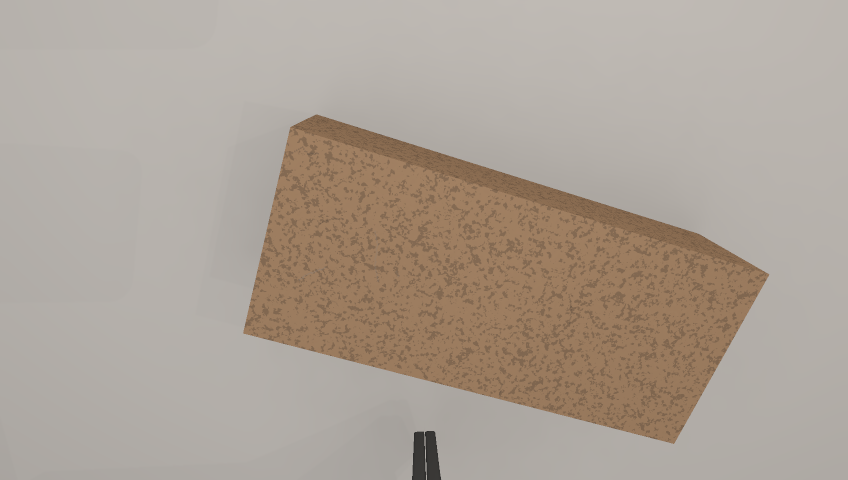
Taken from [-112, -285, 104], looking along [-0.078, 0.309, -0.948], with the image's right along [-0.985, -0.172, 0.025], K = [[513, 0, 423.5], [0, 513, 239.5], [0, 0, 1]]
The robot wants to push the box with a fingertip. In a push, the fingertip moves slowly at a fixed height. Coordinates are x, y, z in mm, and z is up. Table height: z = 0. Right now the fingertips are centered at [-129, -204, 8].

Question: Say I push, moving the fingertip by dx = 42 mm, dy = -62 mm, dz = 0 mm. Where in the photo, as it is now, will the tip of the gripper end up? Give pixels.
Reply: [259, 145]

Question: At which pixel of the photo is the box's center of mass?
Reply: [494, 278]

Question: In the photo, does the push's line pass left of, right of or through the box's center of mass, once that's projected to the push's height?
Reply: Left of it

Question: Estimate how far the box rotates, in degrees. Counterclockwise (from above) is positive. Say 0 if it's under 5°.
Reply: -29

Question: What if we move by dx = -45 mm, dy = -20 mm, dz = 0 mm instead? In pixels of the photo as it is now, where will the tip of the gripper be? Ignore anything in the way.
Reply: [640, 397]

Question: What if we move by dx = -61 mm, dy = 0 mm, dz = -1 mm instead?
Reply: [675, 474]
